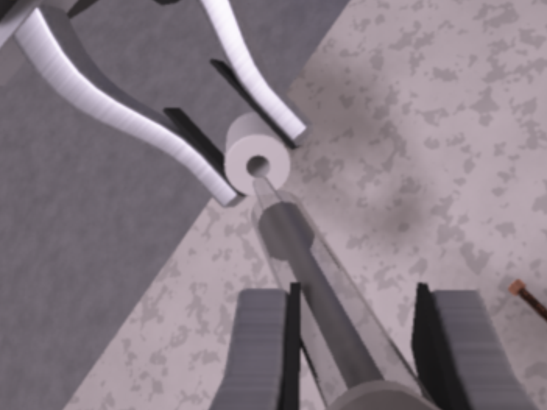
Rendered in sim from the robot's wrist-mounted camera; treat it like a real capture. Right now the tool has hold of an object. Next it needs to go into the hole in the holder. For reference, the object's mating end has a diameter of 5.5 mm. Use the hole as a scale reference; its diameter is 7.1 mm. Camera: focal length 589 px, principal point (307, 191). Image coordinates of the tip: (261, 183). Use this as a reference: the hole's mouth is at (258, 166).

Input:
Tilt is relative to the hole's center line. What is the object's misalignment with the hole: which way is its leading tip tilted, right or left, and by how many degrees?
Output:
Left, 8 degrees
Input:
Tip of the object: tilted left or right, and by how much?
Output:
Left by 8°
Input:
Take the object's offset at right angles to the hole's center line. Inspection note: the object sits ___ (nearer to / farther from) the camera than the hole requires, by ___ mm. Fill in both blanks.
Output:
Nearer to, 4.8 mm
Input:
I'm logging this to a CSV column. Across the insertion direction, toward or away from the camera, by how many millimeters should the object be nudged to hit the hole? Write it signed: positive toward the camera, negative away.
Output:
-4.8
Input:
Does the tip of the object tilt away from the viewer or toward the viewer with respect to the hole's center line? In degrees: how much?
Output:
4° away
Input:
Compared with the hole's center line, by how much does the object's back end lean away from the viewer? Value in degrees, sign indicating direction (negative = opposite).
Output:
-4
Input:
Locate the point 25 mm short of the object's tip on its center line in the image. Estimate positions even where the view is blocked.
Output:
(280, 221)
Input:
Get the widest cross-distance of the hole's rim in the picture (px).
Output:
24
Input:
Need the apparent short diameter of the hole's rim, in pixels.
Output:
23
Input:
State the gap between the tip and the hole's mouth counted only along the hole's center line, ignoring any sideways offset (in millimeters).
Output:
24.3
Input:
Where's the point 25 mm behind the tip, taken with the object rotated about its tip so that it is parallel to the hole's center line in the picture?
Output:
(264, 229)
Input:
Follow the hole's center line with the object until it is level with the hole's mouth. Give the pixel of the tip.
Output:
(258, 151)
